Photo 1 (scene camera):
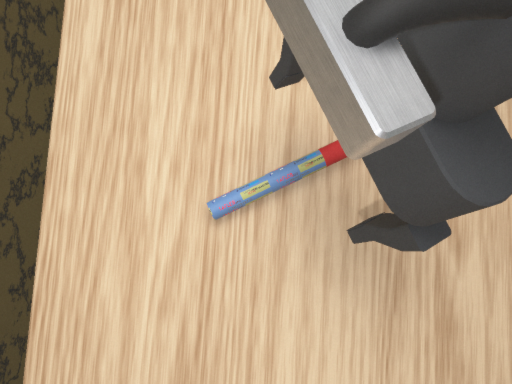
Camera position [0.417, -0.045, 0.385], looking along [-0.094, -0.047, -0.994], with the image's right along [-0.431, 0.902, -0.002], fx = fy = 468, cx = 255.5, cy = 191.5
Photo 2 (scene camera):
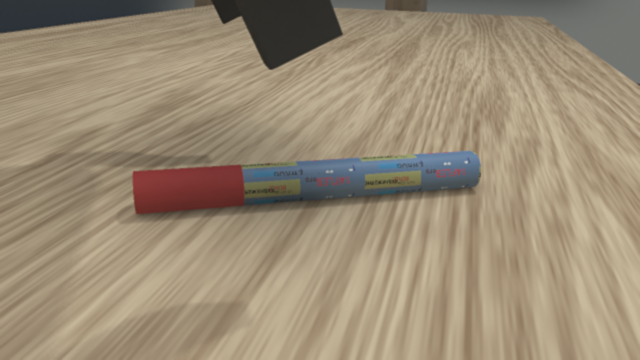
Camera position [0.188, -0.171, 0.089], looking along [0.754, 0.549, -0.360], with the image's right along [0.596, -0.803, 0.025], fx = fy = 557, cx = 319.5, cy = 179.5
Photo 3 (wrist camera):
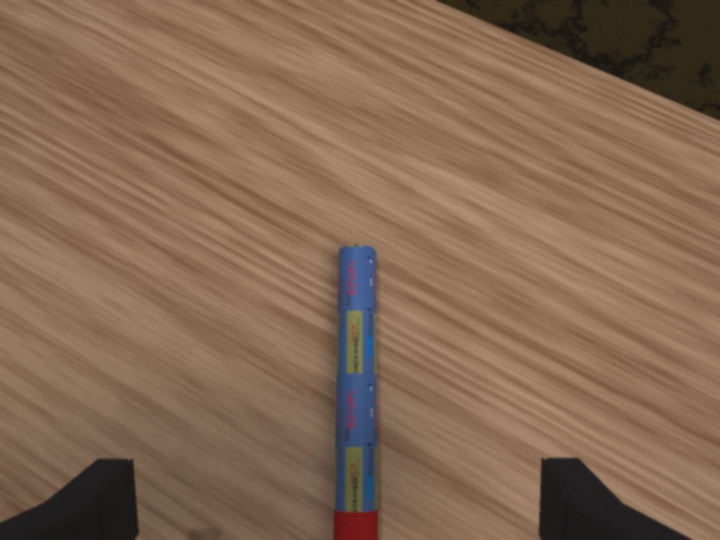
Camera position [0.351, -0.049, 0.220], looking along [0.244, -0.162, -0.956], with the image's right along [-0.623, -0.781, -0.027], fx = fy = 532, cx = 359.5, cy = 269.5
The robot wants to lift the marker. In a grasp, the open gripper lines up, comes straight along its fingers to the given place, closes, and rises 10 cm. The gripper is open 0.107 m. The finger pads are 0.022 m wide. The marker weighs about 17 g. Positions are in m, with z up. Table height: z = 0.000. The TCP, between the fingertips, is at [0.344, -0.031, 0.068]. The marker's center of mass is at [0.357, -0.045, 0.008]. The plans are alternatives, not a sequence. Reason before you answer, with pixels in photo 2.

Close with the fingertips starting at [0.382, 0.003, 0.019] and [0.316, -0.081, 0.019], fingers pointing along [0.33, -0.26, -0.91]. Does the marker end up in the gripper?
Open fingertips: [266, 121] and [327, 212]
Their height above the table: 0.019 m
Way in: clear.
The fingers overlap it by 0.002 m from their tips.
They meet a corner or a slope.
That's too steep for friction to hold.
Answer: No

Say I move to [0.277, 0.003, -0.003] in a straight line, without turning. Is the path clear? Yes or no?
Path of the gripper's tip: [265, 26] to [68, 240]
Height above the table: 0.068 m to -0.003 m
After 0.093 m, a finger hits the table at [20, 340].
Answer: No

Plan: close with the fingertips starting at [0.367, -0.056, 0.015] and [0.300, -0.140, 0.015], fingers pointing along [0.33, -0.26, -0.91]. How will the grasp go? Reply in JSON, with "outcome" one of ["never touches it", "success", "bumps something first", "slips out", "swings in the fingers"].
Open fingertips: [351, 164] and [495, 317]
Their height above the table: 0.015 m
Way in: a finger hits the marker at [320, 161].
Answer: {"outcome": "bumps something first"}

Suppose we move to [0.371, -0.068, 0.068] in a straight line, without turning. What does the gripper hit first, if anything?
Path of the gripper's tip: [265, 26] to [390, 29]
Height above the table: 0.068 m to 0.068 m
Nothing is in the way.
Answer: Nothing

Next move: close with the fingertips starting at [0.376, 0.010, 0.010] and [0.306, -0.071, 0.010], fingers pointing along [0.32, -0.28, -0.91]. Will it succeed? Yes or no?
Open fingertips: [248, 138] and [284, 237]
Their height above the table: 0.010 m
Way in: clear.
The fingers overlap it by 0.011 m from their tips.
Width at the pads: 0.015 m
Once gripped, the pads press on it head-on.
Weight: about 17 g
Center of mass: [315, 179]
The pads can hold that.
Answer: Yes

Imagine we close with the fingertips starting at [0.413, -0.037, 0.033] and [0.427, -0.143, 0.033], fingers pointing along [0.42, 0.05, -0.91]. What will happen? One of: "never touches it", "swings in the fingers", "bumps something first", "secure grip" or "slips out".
Open fingertips: [373, 93] and [627, 128]
Their height above the table: 0.033 m
Way in: clear.
Between the pads: nothing. They close 0.031 m to the side of it.
Answer: never touches it
